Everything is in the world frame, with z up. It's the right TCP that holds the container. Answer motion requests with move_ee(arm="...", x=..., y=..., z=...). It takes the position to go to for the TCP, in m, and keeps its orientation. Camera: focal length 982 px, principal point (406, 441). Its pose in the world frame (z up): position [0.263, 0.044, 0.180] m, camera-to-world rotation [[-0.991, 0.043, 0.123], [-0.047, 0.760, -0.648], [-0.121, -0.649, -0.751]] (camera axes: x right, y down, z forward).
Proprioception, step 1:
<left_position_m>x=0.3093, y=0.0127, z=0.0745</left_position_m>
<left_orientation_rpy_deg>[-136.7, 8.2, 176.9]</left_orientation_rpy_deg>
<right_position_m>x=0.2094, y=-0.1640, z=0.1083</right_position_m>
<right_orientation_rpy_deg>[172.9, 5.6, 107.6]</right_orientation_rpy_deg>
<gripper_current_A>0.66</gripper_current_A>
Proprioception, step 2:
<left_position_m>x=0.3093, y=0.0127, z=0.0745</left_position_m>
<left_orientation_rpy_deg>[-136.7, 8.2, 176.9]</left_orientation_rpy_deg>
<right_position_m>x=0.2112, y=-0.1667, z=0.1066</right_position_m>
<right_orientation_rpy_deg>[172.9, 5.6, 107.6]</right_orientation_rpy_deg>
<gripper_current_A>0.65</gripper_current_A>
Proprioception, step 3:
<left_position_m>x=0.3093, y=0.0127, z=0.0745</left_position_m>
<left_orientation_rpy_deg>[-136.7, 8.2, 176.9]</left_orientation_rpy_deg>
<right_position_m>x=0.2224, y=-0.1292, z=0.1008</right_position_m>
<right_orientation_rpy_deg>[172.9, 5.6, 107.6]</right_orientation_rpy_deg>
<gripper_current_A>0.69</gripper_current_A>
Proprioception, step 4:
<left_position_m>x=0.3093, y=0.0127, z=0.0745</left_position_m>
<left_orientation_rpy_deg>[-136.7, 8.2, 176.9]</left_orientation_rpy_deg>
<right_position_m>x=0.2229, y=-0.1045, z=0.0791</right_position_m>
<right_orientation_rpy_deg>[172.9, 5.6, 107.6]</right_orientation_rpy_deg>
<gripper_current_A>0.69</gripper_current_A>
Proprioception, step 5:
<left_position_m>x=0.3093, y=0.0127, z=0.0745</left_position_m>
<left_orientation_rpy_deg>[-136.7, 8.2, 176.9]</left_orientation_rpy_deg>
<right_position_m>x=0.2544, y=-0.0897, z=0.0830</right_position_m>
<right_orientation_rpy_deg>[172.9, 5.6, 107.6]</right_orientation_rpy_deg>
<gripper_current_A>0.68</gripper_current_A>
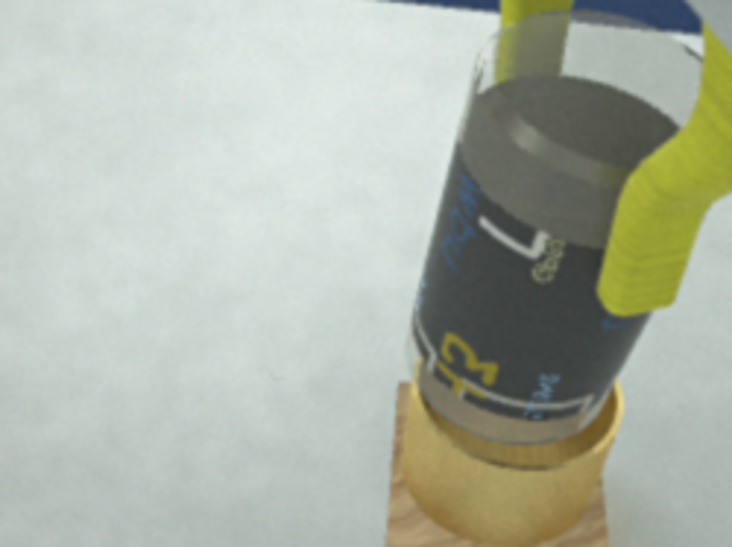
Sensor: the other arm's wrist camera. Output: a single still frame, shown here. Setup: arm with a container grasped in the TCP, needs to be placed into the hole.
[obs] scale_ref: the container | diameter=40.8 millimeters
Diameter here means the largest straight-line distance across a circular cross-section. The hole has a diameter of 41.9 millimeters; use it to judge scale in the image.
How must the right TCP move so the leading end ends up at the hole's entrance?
move_ee(arm="right", x=0.2522, y=-0.0934, z=0.0726)
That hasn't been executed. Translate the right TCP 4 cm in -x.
move_ee(arm="right", x=0.2144, y=-0.0897, z=0.0830)
